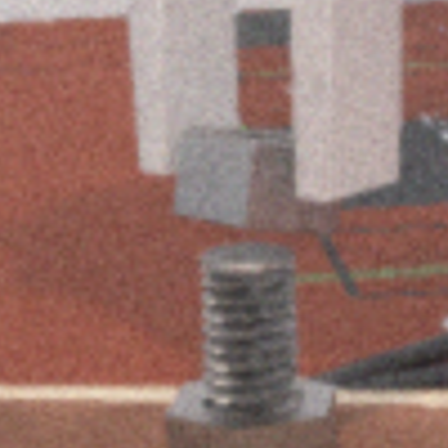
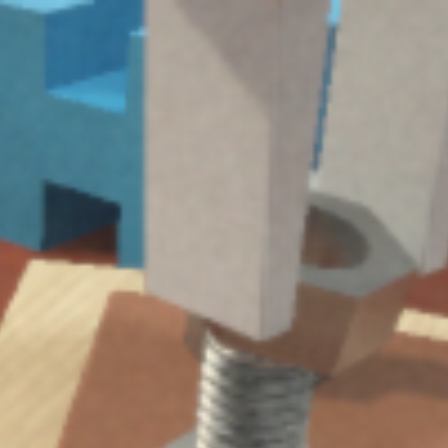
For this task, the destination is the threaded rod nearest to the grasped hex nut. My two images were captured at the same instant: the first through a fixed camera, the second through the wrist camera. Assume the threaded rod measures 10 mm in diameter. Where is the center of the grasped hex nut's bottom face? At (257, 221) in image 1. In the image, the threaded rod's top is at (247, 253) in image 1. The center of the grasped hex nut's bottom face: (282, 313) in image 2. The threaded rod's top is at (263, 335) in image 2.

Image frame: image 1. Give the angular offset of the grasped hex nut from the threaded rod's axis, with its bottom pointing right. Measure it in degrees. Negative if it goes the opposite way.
-8
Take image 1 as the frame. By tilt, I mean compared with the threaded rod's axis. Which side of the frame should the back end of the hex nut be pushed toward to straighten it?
Left
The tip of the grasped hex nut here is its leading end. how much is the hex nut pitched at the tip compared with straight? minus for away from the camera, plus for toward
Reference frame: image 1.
+7°
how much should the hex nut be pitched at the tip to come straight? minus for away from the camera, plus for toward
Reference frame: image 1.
-7°
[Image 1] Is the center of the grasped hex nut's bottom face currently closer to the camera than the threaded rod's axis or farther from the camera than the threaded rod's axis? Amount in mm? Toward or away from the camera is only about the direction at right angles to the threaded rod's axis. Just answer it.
1.2 mm farther
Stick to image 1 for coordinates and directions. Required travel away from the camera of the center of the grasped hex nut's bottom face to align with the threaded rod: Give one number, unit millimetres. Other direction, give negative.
-1.2
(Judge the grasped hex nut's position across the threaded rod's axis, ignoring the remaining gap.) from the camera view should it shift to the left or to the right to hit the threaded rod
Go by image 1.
to the left
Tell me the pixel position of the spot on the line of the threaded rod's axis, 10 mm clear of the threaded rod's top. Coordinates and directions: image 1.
(243, 155)
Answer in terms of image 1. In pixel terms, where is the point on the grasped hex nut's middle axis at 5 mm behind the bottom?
(262, 171)
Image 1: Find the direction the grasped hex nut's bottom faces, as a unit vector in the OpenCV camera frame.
[-0.11, 0.99, -0.14]
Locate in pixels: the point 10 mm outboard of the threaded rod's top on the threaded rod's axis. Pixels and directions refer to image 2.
(275, 234)
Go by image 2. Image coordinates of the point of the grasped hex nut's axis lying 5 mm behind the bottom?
(297, 267)
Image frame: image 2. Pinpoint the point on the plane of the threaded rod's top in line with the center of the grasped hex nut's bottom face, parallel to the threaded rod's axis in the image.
(278, 343)
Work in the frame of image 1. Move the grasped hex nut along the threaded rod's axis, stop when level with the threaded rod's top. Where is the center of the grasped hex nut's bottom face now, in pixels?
(258, 250)
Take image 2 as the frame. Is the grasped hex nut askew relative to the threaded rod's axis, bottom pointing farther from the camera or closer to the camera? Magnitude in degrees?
7° farther
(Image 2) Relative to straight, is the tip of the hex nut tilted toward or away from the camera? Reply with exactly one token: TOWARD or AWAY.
AWAY
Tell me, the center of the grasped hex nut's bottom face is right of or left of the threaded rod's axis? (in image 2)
Right
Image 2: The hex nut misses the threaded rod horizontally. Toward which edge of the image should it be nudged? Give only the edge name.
left
